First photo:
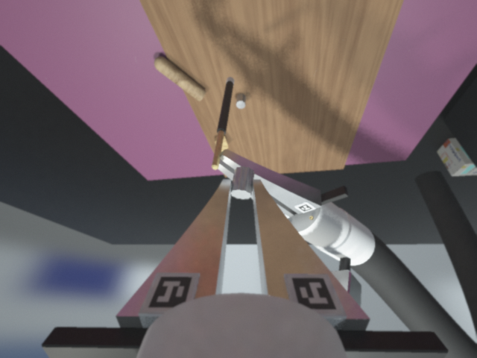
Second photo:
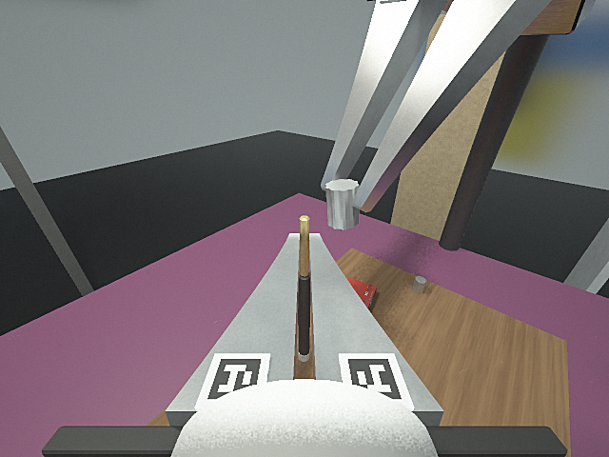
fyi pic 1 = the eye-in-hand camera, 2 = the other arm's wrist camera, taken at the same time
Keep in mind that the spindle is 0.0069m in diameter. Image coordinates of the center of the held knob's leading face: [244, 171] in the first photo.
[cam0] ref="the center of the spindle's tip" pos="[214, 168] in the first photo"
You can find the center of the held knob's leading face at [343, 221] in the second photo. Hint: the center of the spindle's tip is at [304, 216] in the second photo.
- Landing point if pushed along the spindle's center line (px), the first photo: [244, 166]
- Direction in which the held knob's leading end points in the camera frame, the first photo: [0.15, -0.86, 0.48]
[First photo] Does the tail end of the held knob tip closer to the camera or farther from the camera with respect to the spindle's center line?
Farther
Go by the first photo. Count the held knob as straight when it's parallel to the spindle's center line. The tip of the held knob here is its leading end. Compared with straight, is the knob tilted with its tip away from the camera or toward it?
It's tilted with its tip toward the camera.
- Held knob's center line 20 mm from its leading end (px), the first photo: [241, 191]
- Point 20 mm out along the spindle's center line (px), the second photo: [304, 188]
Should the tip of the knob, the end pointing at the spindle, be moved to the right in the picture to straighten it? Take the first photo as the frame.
No
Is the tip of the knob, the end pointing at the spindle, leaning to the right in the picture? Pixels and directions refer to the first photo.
Yes
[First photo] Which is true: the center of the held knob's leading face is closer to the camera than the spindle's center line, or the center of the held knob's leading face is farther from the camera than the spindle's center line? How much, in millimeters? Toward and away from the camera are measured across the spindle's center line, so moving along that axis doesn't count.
Closer, 9.5 mm
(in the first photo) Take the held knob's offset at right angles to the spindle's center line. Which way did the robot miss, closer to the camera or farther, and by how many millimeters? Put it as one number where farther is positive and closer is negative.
-9.5 mm
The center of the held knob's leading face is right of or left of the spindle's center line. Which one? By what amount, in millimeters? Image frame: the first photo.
Right, 28.0 mm
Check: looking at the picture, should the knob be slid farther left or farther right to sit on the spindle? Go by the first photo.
Farther left
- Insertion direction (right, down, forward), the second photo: [0.00, 0.87, 0.50]
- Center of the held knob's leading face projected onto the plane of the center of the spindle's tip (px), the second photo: [342, 231]
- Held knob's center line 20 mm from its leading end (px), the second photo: [342, 190]
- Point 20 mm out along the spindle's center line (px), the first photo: [211, 185]
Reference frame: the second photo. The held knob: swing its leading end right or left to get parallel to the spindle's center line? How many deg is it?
Left, 6 deg
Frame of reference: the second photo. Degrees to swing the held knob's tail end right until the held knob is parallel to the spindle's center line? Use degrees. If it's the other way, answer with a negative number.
+6
